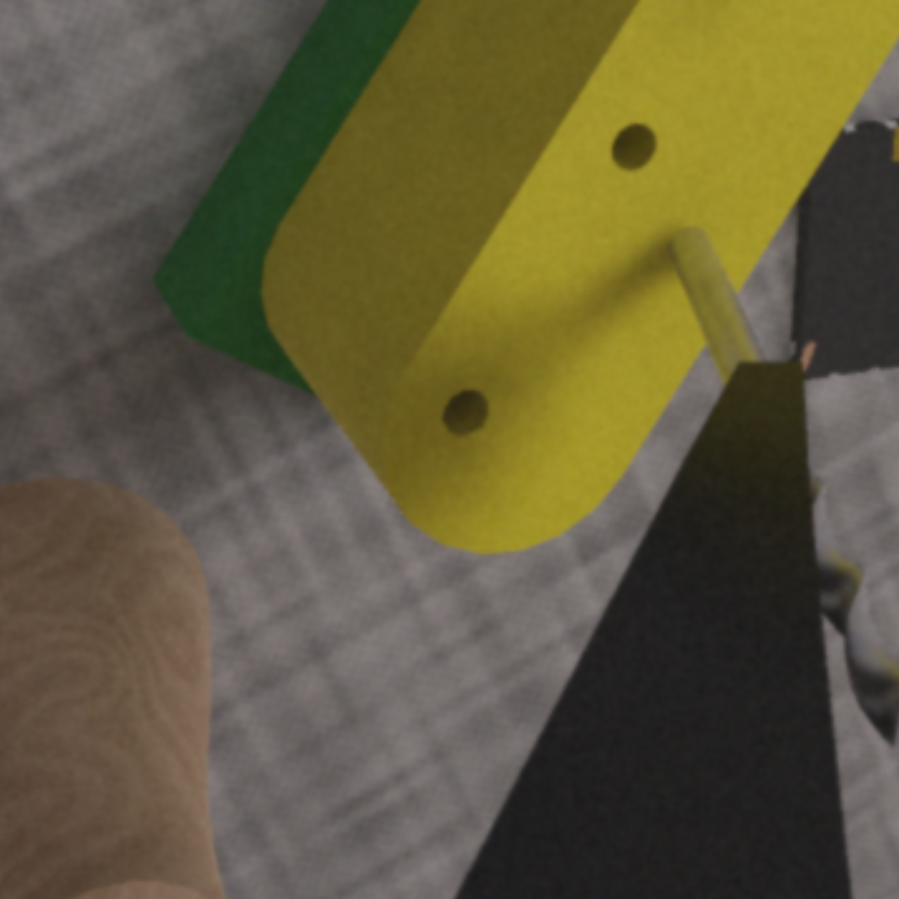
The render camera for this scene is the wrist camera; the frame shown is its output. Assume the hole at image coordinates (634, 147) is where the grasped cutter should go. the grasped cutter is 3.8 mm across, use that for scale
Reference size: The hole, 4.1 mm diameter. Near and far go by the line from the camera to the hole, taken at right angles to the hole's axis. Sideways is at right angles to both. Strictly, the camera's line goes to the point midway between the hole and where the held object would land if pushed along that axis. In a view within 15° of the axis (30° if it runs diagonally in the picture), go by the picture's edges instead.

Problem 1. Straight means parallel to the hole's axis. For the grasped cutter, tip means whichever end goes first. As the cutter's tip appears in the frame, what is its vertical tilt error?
Tip tilted up
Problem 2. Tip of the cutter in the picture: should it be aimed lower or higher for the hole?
lower
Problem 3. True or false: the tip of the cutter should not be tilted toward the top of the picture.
True
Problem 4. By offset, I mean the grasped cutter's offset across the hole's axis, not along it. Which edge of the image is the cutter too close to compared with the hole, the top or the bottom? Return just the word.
bottom
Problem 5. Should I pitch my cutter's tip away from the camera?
No.
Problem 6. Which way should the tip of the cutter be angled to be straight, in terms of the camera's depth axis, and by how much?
Toward the camera, 9°
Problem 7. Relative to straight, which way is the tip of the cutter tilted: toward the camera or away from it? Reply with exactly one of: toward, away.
away
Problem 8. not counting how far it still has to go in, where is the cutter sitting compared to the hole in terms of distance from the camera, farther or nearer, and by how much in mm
farther, 9.8 mm
